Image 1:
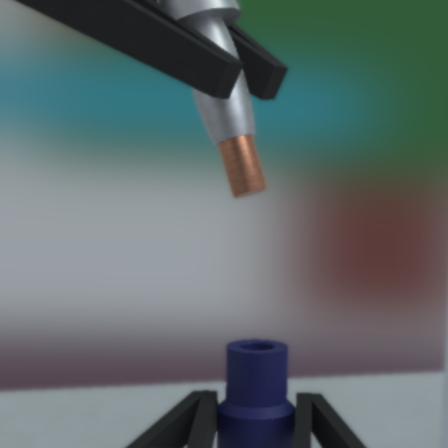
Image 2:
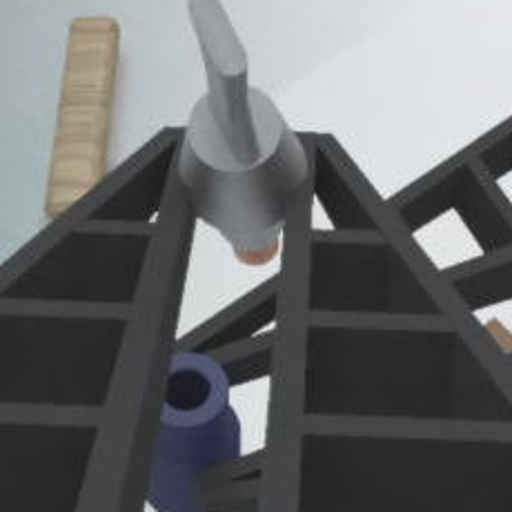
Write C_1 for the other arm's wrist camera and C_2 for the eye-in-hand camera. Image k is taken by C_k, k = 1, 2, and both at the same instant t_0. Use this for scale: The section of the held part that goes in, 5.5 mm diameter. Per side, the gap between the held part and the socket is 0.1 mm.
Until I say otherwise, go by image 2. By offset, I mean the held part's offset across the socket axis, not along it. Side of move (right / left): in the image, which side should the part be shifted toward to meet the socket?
Left

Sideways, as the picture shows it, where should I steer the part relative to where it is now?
Further left

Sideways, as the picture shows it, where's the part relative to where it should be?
Too far right

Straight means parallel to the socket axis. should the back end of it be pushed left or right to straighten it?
right

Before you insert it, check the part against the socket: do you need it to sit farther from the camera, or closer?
Closer

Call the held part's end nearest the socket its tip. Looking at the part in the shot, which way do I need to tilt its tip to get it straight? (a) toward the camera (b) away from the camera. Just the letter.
a

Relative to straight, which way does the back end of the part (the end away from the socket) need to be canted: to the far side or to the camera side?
Far side
